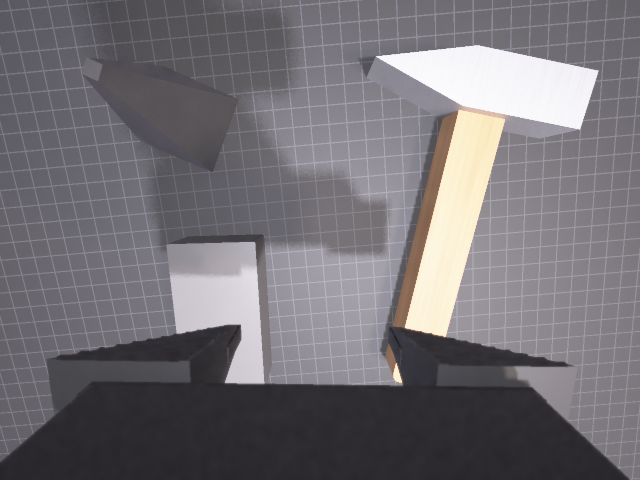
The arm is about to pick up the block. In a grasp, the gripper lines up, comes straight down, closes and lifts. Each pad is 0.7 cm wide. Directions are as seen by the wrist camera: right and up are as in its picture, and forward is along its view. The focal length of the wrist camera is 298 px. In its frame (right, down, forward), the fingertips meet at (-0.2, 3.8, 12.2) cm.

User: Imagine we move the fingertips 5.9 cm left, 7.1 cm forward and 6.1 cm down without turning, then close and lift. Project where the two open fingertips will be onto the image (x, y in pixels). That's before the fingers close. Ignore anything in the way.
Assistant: (179, 392) and (272, 393)

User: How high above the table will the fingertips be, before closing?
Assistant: 1.4 cm

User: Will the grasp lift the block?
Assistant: No.

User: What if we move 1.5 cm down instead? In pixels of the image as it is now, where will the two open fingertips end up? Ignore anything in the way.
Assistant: (241, 368) and (388, 370)

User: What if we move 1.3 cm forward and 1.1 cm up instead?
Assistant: (248, 299) and (381, 301)

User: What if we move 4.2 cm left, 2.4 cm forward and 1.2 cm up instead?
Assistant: (167, 291) and (290, 293)

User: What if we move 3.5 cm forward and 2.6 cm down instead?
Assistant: (258, 361) and (373, 363)

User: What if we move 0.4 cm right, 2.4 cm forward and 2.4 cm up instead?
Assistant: (263, 267) and (386, 269)

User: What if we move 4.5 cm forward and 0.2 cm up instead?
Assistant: (262, 303) and (369, 305)
